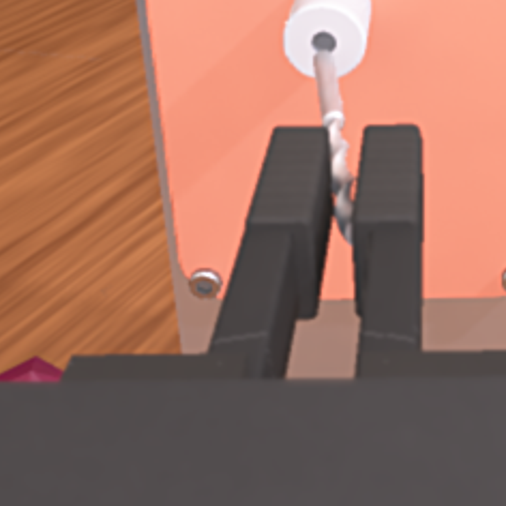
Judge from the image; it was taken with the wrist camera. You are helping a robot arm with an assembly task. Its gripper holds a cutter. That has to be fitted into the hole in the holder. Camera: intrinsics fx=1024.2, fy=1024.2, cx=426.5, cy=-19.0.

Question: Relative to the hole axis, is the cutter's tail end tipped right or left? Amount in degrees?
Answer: Right, 9 degrees

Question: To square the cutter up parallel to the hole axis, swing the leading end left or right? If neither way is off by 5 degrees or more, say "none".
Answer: Right

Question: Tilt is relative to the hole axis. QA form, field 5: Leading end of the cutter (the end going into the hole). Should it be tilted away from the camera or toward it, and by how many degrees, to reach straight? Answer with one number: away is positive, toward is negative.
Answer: -3°

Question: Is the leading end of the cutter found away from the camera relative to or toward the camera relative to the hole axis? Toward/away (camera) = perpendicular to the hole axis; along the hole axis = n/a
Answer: Away

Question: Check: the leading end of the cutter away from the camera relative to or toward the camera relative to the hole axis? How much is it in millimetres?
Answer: Away, 2.0 mm
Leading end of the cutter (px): (322, 58)
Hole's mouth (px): (323, 43)
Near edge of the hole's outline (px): (326, 31)
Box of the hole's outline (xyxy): [311, 31, 336, 54]
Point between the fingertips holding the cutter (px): (348, 169)
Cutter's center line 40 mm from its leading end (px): (343, 181)
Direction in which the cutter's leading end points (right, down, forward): [-0.16, -0.34, 0.93]
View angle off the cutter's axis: 25 degrees
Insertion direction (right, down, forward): [0.01, -0.35, 0.94]
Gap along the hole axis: 1.9 mm
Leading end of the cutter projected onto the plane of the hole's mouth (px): (324, 53)
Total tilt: 10 degrees
